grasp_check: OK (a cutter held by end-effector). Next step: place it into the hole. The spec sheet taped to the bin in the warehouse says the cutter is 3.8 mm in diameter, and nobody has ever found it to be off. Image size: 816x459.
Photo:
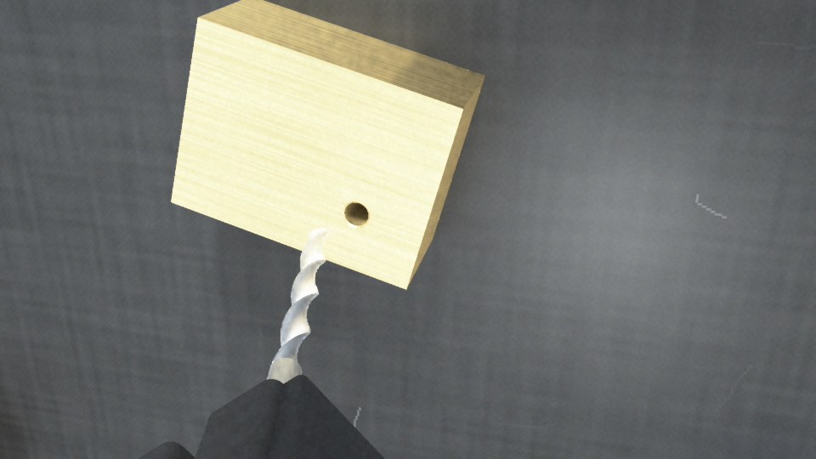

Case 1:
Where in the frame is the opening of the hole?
(355, 215)
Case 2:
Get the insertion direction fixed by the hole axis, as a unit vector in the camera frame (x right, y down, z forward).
[0.24, -0.41, 0.88]
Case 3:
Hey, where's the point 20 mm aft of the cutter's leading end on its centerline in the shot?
(303, 300)
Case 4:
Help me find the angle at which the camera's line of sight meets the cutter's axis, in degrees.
27.5
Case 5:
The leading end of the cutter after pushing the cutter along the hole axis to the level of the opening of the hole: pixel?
(336, 212)
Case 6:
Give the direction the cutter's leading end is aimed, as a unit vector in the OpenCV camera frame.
[0.01, -0.44, 0.90]
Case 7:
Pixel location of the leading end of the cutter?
(319, 233)
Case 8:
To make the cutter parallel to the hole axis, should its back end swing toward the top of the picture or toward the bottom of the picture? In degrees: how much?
1.5° up
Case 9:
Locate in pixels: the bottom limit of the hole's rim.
(356, 226)
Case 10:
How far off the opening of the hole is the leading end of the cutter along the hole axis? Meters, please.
0.0084 m
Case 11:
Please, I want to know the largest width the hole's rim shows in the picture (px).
25
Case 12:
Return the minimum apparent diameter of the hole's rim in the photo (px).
22
